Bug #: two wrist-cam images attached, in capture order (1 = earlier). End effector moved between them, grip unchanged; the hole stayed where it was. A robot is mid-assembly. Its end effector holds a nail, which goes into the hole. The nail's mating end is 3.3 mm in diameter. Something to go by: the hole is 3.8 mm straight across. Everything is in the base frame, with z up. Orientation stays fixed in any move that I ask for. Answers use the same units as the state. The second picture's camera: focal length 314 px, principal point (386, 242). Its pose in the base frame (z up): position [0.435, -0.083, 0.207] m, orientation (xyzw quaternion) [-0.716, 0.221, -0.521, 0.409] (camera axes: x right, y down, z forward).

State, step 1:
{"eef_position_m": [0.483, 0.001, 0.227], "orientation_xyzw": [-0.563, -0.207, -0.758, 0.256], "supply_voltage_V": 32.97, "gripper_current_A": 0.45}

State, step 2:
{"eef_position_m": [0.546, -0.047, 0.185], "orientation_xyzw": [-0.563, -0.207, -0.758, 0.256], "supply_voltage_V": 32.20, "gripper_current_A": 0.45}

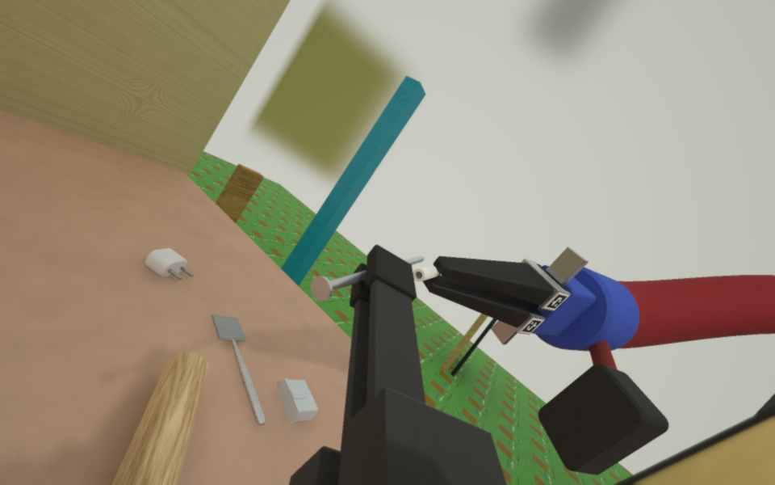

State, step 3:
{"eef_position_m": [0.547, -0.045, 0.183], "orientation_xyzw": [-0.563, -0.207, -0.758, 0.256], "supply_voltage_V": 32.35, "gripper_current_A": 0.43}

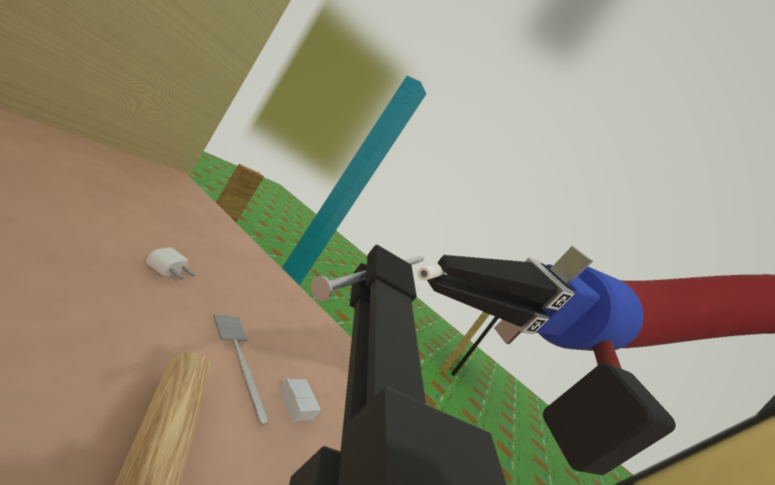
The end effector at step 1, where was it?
[0.483, 0.001, 0.227]
